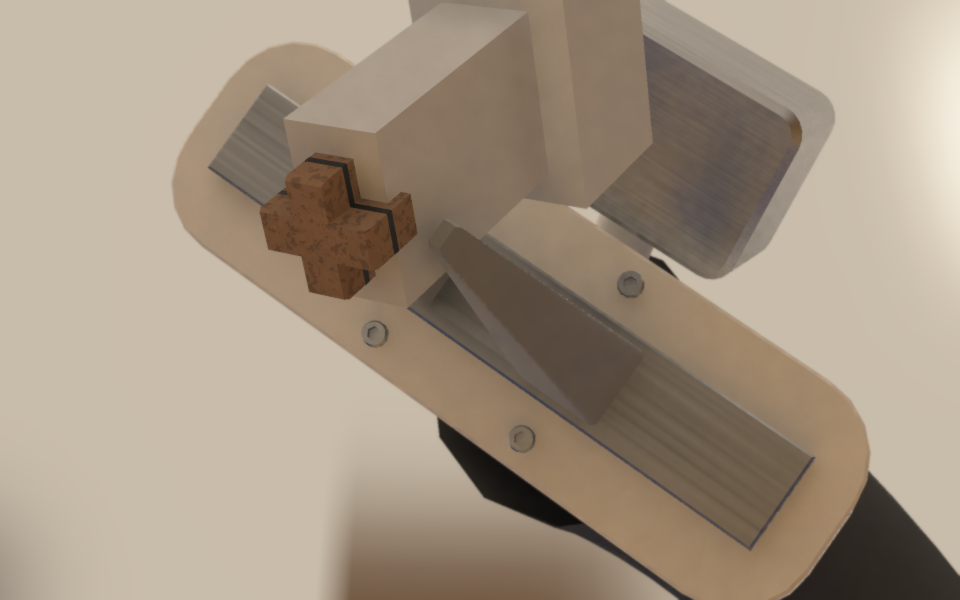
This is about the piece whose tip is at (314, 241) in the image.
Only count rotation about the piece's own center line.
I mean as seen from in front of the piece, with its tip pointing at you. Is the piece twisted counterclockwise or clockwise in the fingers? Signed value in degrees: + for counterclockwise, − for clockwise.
26

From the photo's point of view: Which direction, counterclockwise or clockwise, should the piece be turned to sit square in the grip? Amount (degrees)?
clockwise, 26 degrees

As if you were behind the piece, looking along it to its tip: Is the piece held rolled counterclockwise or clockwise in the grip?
clockwise

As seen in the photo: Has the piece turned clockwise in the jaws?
no
